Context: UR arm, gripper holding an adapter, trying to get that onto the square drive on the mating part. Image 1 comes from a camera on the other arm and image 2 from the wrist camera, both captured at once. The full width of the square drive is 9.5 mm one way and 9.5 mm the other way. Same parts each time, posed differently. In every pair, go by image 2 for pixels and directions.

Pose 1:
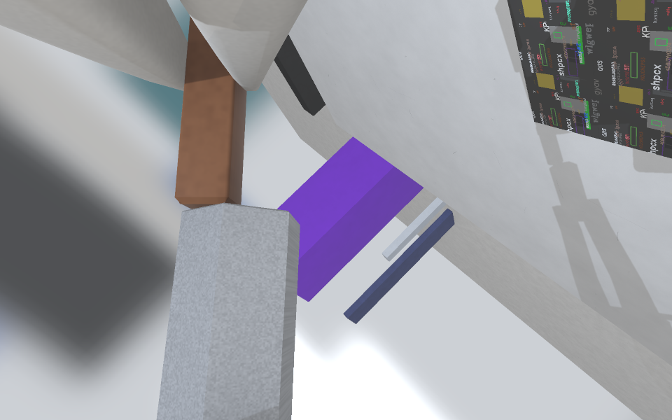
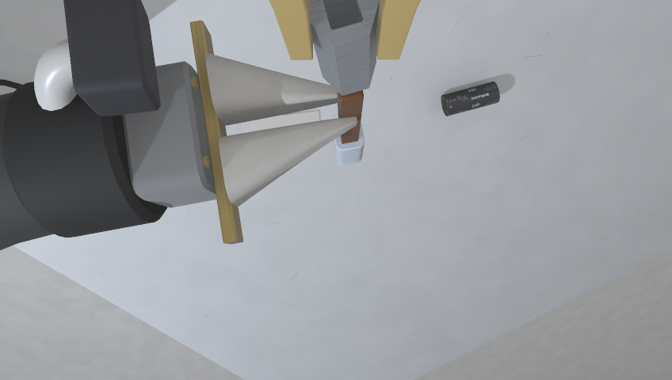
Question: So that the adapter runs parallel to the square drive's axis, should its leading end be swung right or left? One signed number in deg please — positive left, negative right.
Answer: 3
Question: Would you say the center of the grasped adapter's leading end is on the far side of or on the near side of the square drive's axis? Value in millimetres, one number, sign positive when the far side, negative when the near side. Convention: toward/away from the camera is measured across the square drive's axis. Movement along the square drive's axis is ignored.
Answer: 6.5
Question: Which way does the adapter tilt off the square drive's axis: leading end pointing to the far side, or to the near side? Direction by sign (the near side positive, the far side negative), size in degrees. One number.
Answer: -2
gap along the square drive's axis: 1.6 mm

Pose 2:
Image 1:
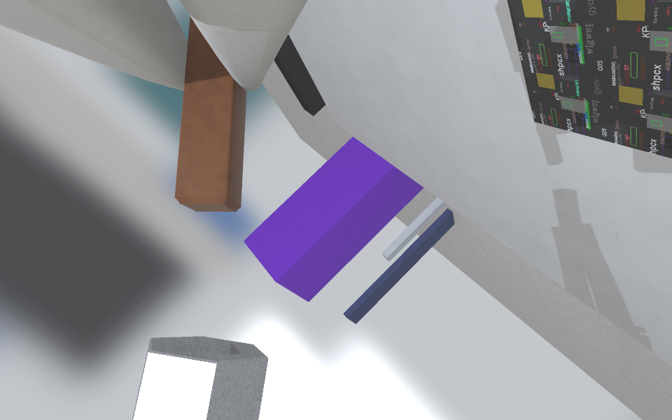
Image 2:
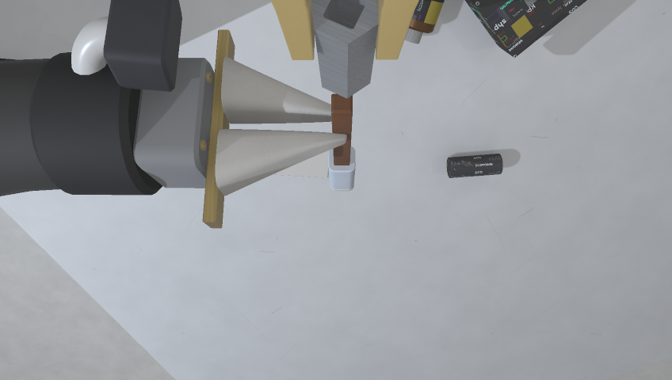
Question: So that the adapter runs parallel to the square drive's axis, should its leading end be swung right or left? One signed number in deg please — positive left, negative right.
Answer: 0
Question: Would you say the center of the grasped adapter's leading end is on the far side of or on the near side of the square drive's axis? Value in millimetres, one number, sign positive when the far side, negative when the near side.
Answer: 1.0
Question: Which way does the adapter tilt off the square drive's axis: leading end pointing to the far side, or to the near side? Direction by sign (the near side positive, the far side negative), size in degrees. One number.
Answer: -8
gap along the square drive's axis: 24.6 mm

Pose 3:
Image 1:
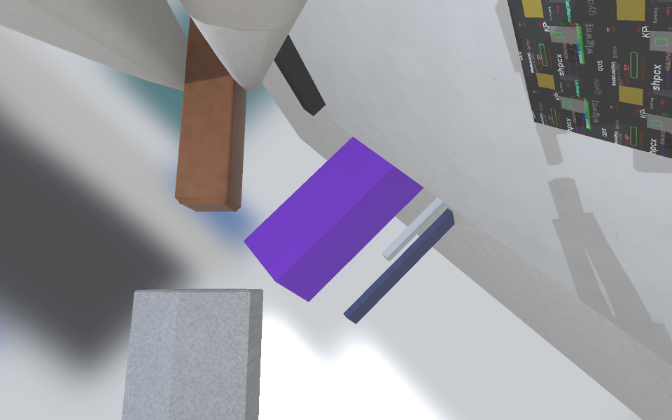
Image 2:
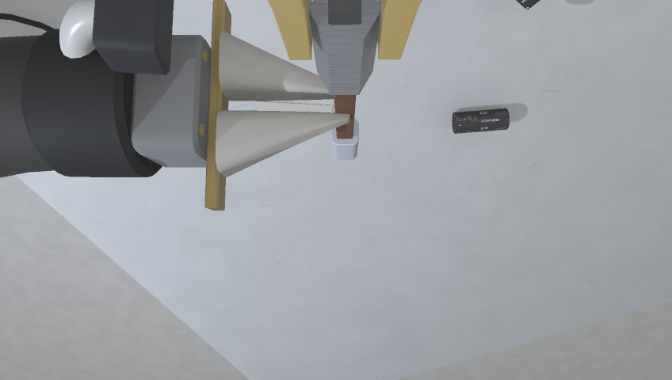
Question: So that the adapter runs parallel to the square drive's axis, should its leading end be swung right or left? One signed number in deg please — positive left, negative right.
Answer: 0
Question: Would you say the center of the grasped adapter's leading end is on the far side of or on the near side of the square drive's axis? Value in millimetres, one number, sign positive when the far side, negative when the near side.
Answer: 0.0
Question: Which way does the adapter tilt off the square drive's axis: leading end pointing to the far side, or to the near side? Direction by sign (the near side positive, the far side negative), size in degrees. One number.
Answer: 0
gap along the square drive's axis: 14.7 mm

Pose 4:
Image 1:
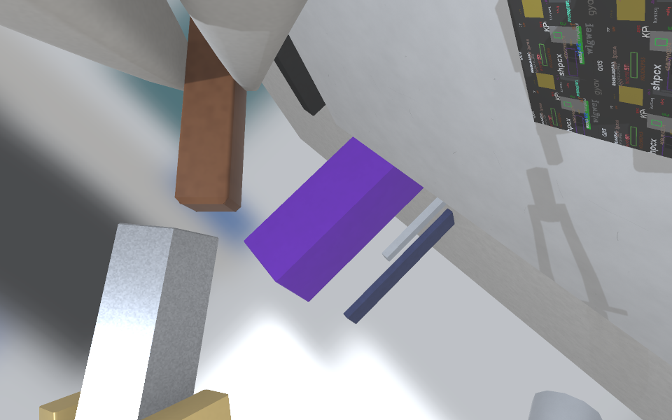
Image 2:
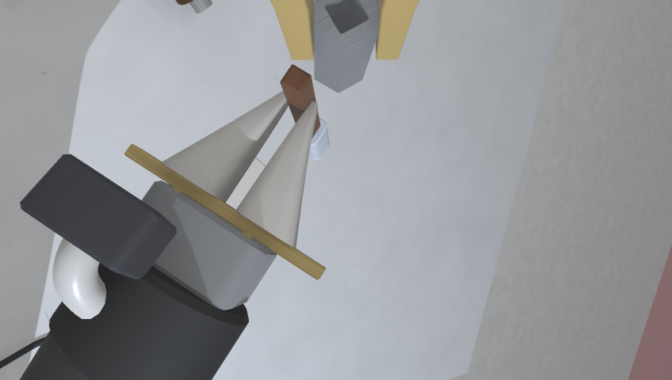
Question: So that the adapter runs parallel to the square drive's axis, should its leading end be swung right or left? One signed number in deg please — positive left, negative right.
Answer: -3
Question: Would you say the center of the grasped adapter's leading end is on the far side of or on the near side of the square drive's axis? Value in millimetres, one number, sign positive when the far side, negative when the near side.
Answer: 1.1
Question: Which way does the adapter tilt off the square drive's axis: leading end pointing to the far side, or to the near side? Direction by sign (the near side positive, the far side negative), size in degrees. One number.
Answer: -5
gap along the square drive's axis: 3.0 mm

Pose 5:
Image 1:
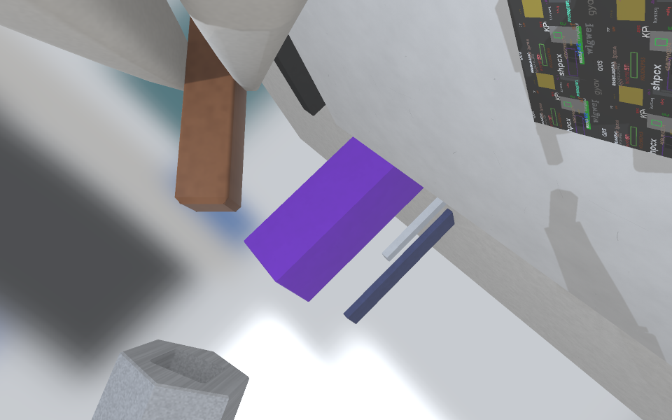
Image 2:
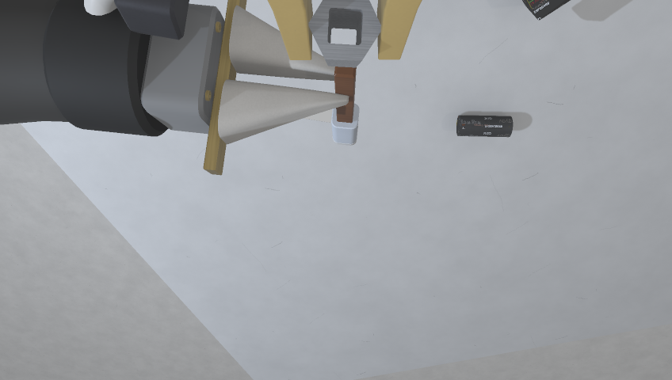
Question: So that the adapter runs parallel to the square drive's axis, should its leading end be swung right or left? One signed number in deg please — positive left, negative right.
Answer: -1
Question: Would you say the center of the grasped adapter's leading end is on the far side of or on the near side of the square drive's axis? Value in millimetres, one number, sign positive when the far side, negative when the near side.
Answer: -1.2
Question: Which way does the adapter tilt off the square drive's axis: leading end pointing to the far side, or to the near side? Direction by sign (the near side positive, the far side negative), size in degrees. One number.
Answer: -20
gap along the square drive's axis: 27.2 mm

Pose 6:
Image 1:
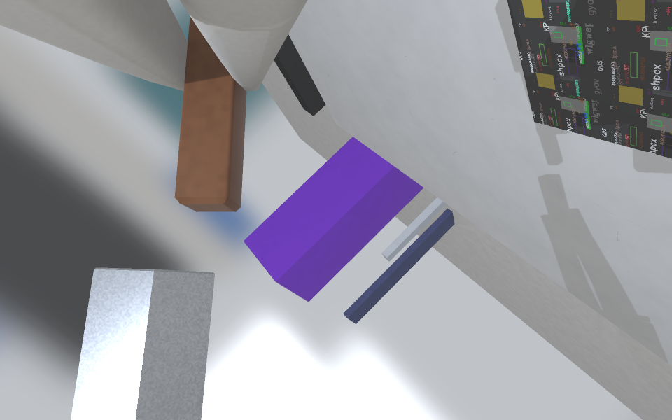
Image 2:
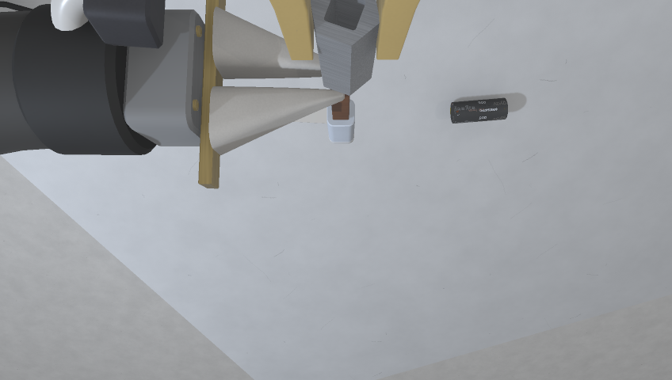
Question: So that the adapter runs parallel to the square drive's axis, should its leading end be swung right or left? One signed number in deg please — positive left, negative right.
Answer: 0
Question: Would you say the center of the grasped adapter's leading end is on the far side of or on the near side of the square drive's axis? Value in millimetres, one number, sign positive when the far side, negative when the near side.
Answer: -9.2
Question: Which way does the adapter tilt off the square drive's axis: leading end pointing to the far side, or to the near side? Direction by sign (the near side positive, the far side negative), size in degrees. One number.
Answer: -2
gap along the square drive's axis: 11.3 mm
